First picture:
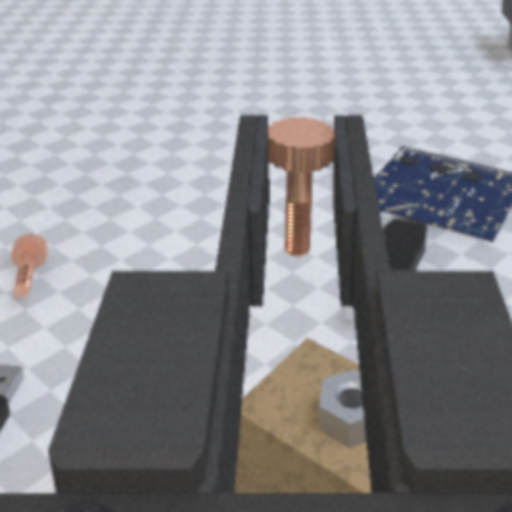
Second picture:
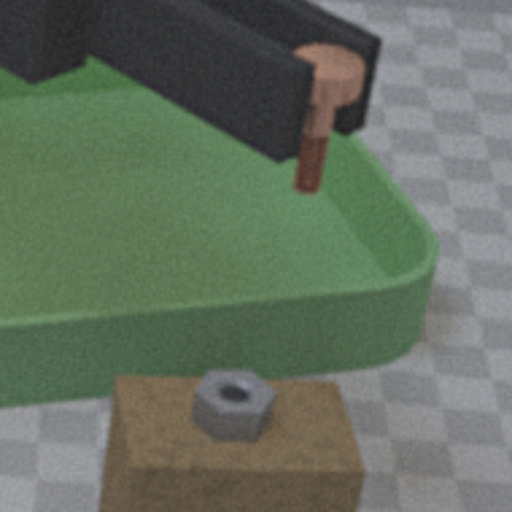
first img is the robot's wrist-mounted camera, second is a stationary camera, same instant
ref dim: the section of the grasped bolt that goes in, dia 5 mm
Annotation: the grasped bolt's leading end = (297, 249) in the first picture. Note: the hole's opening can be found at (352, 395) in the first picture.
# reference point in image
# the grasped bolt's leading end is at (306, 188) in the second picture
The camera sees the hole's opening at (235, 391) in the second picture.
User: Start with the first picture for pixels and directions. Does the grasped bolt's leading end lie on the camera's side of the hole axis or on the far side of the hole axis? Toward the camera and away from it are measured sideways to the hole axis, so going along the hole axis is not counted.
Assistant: Camera's side
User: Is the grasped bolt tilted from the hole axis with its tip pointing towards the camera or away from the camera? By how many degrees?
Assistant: 0.5° towards
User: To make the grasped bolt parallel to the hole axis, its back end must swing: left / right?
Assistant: Left
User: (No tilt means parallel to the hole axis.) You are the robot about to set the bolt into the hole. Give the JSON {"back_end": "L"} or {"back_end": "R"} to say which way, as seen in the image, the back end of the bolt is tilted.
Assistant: {"back_end": "R"}
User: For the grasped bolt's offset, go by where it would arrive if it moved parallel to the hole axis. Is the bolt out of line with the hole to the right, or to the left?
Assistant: left
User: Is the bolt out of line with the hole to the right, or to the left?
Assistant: left
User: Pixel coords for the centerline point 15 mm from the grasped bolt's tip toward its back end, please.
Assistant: (299, 178)
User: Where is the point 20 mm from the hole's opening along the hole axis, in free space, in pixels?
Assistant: (354, 318)
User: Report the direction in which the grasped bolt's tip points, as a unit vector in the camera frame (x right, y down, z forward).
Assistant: [-0.03, 0.91, 0.40]
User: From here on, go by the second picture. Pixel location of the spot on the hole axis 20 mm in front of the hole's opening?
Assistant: (252, 298)
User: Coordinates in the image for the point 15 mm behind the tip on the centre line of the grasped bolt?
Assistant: (319, 111)
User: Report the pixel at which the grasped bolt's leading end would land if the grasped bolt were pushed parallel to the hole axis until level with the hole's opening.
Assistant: (272, 365)
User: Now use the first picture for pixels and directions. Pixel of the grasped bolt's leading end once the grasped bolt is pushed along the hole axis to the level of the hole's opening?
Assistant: (297, 401)
